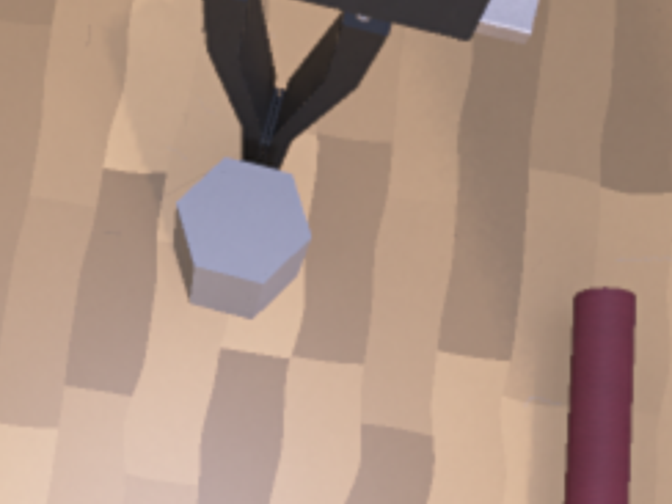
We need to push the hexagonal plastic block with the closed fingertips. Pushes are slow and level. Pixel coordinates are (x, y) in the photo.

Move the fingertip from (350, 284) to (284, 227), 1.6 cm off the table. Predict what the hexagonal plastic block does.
It slides, and turns counterclockwise by about 25° (seen from above).
